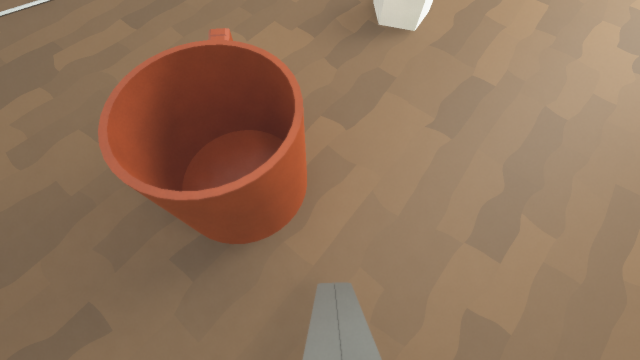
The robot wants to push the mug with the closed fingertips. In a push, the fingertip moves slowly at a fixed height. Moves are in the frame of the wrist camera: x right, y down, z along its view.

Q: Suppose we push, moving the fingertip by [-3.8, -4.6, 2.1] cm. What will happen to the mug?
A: It slides along with almost no turn.

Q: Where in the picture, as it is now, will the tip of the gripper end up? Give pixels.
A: [258, 180]

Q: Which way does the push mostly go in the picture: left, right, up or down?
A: up

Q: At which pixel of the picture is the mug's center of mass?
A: [232, 150]

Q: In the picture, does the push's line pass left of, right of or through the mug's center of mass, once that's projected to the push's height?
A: Through it
